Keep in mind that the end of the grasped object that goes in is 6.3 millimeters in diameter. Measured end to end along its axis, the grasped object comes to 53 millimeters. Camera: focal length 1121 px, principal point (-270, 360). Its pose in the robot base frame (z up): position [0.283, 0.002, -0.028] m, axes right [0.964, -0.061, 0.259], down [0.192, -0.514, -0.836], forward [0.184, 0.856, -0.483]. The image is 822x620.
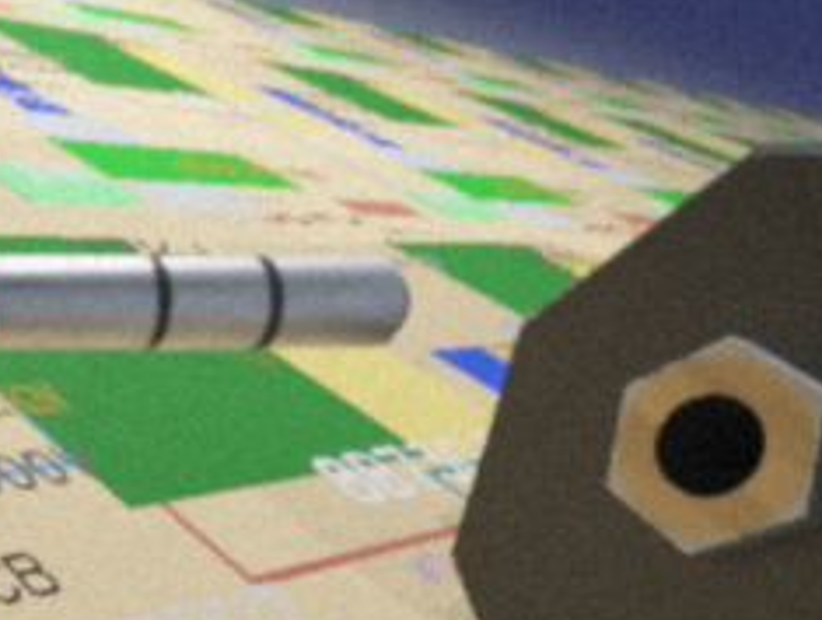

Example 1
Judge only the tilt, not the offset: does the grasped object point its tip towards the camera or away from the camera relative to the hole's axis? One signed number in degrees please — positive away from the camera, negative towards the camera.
-9
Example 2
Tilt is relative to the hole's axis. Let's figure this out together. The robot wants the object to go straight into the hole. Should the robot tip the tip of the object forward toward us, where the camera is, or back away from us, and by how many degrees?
Back away from us, 9 degrees.
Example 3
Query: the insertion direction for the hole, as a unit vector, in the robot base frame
[1.00, 0.00, 0.00]
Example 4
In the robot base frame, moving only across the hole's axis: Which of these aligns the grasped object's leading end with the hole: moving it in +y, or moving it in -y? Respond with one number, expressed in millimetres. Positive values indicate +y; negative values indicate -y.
-9
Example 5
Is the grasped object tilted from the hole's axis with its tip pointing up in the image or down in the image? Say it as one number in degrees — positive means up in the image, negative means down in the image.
13
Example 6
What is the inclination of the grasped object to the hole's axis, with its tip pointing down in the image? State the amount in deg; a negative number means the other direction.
-13
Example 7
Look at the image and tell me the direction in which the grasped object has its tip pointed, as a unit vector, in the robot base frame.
[0.96, -0.06, 0.26]
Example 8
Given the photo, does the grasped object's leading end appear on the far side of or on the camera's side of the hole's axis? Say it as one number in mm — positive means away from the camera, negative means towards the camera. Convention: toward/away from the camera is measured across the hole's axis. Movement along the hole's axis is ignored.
8
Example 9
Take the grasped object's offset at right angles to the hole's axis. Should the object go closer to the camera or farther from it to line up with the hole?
Closer
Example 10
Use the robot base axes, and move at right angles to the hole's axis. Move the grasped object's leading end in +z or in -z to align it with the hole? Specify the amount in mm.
1 mm -z
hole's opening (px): (708, 445)
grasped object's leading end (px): (391, 302)
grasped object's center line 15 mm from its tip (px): (176, 302)
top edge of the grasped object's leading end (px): (394, 270)
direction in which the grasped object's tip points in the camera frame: [1.00, 0.00, 0.00]
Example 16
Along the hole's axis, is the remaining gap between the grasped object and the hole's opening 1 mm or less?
no
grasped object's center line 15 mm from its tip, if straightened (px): (200, 257)
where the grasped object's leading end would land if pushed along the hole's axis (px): (620, 356)
